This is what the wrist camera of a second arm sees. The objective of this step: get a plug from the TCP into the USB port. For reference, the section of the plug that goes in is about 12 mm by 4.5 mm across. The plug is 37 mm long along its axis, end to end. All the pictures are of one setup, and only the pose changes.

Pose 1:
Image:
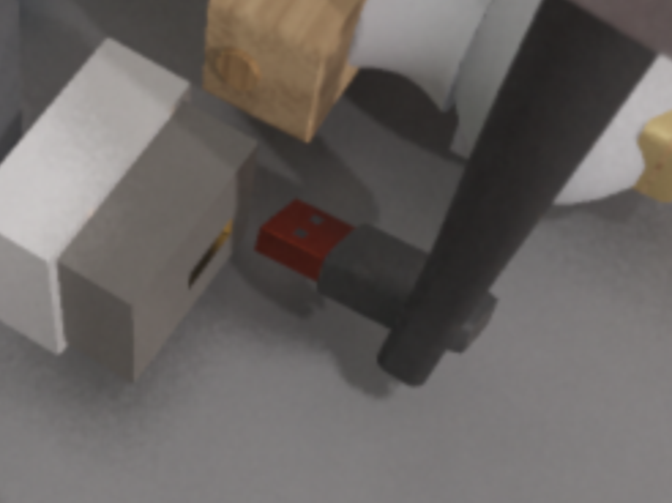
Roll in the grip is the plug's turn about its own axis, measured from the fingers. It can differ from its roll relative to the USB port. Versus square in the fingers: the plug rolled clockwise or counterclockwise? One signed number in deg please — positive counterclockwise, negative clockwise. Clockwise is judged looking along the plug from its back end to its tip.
-23
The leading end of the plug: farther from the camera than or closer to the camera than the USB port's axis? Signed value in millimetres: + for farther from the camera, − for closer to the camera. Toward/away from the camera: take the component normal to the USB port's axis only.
5
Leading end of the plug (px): (274,223)
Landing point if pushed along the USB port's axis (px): (244,206)
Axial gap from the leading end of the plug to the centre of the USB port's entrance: 6 mm

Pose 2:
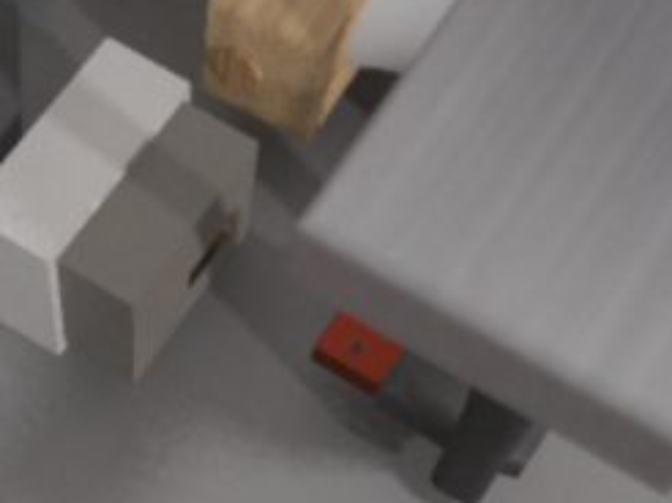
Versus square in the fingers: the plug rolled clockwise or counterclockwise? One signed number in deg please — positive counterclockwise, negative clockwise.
-3
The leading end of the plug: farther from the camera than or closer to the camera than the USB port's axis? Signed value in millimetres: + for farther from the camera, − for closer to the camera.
0
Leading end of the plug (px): (331,324)
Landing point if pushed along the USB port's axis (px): (210,254)
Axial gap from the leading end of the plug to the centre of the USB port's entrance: 23 mm
